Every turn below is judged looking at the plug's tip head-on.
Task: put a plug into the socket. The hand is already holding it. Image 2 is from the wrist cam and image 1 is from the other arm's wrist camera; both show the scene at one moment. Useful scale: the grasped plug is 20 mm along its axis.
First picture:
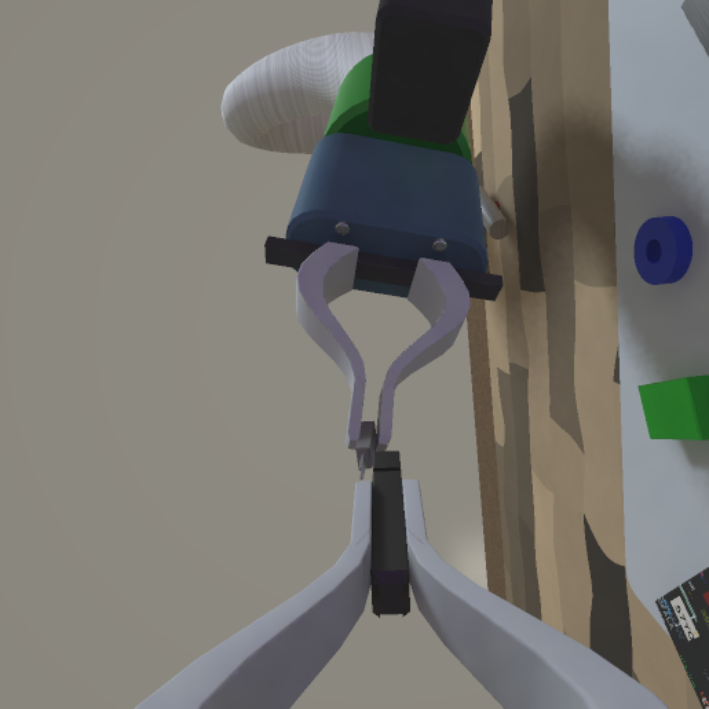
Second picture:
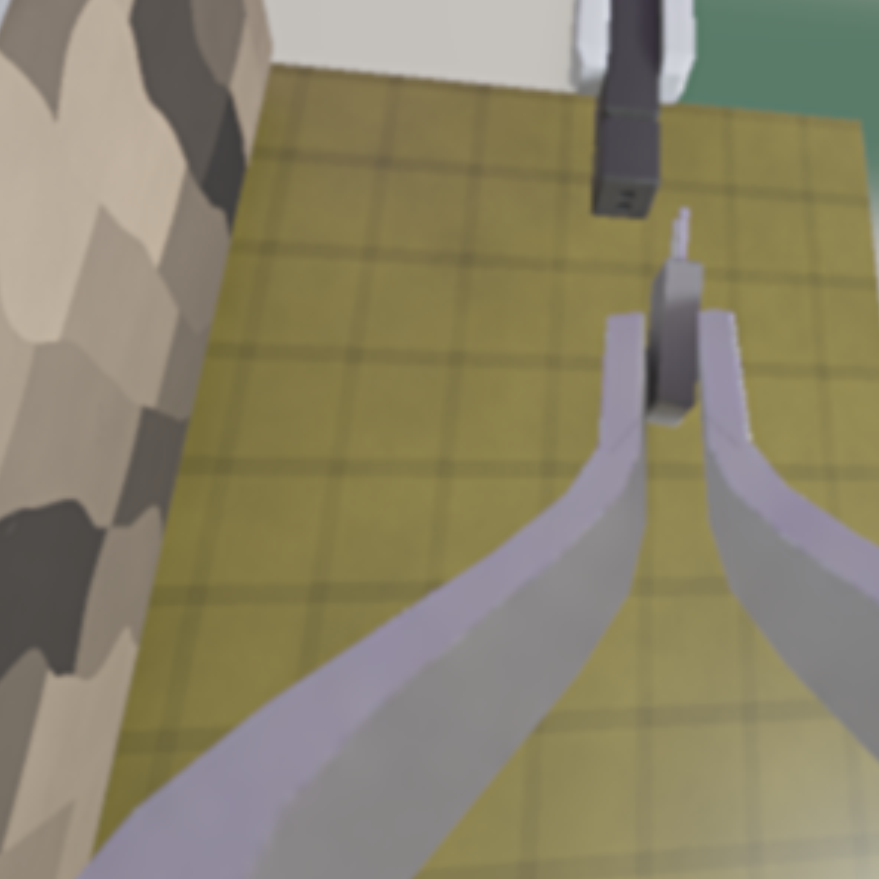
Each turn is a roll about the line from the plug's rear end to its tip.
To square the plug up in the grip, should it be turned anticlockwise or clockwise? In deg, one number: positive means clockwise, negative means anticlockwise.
16

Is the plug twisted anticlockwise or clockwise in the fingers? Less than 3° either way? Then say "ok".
anticlockwise
